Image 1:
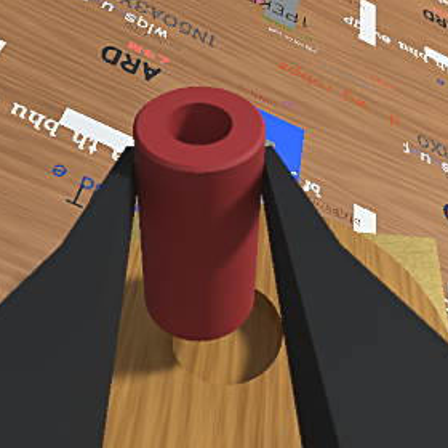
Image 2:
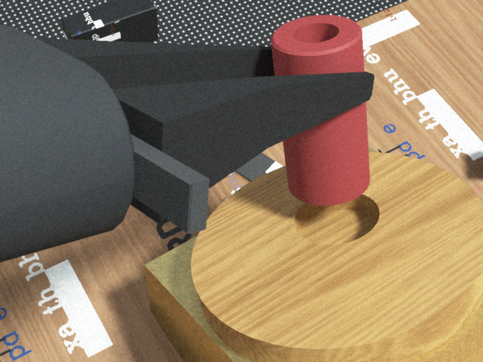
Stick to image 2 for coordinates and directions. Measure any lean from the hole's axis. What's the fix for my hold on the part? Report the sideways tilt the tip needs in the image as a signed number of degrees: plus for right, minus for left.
4°
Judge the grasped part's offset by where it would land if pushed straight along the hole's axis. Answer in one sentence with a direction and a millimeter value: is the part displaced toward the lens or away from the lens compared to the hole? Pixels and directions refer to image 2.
It is displaced 10 mm away from the lens.
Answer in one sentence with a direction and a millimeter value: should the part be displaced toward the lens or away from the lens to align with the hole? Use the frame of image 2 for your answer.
It should be displaced 10 mm toward the lens.
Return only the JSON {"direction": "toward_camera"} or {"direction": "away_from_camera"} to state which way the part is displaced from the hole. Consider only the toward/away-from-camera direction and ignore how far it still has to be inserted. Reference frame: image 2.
{"direction": "away_from_camera"}
